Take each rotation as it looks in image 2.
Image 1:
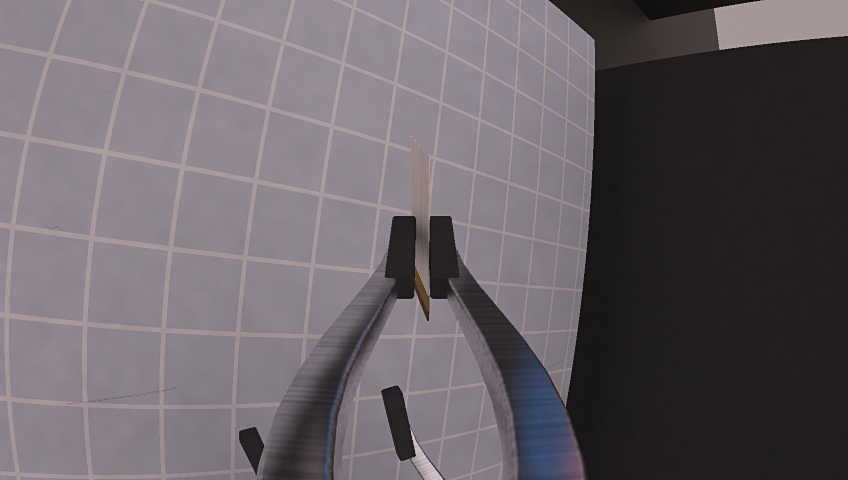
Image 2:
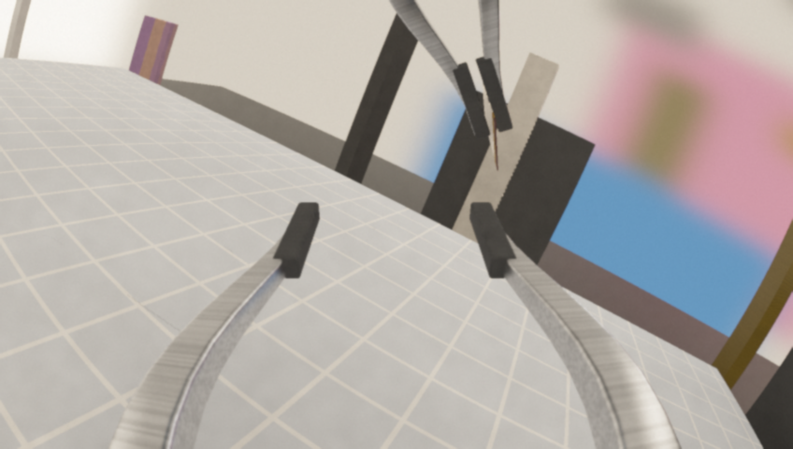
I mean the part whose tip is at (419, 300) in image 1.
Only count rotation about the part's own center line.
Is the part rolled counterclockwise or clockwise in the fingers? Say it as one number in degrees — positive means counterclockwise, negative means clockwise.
-13
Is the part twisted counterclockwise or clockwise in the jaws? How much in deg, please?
13 deg clockwise
